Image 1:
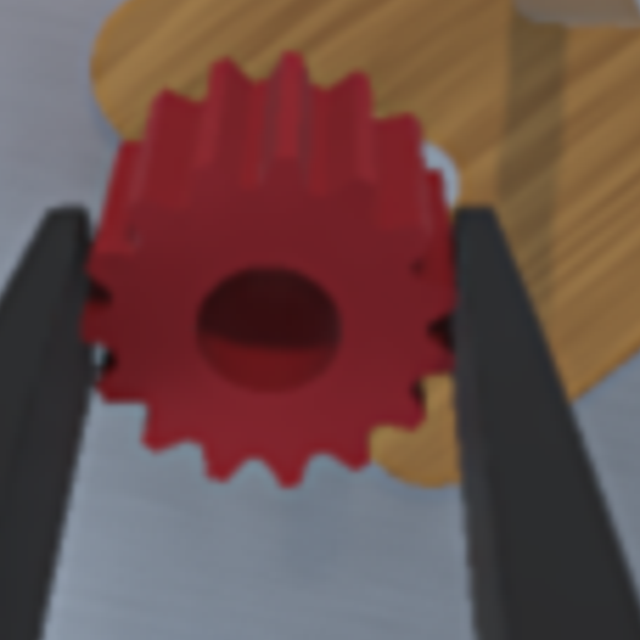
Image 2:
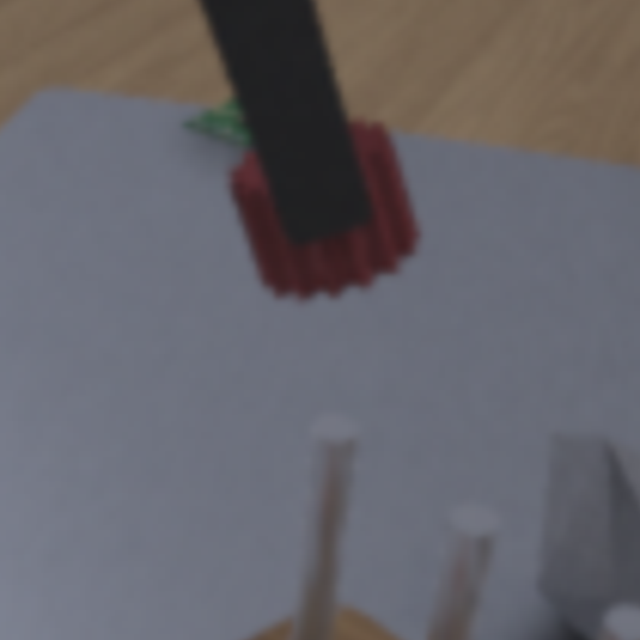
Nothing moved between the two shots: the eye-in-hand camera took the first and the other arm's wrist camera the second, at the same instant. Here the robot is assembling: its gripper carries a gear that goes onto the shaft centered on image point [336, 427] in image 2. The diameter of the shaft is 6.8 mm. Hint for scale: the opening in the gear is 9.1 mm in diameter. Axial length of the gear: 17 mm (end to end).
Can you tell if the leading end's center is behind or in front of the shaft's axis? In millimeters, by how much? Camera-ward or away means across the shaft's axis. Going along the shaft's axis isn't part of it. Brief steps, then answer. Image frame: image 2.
Leading end at [341, 258], shaft at [336, 427]
Gap along the axis ≈ 20.7 mm
Pushed straight on, it lands at [328, 381]
Its miss has a component of 45.5 px away from the viewer
Scale that way ≈ 3.77 px/mm
Offset = 45.5 / 3.77 = 12.1 mm
=> 12.1 mm behind

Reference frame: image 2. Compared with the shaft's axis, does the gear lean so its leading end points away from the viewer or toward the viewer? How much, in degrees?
1 deg toward

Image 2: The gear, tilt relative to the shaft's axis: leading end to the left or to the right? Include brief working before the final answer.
Leading end at [341, 258]
10 mm back along its center line: [321, 196]
If it were straight, that would be at [347, 195]
The difference has a component of 25.6 px to the left
At about 7.18 px/mm, that's 25.6 / 7.18 = 3.6 mm
Its tail end leans asin(3.6 / 10) = 21° that way, so its leading end points to the right
=> Right
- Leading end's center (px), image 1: [276, 209]
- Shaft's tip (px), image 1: [416, 184]
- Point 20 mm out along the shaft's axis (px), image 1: [450, 211]
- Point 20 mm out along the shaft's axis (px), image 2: [349, 306]
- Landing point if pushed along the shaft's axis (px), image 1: [265, 181]

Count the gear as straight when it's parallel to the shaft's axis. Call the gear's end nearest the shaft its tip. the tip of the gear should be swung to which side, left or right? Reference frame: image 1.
left

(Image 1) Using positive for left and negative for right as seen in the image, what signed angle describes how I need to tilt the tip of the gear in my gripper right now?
4°
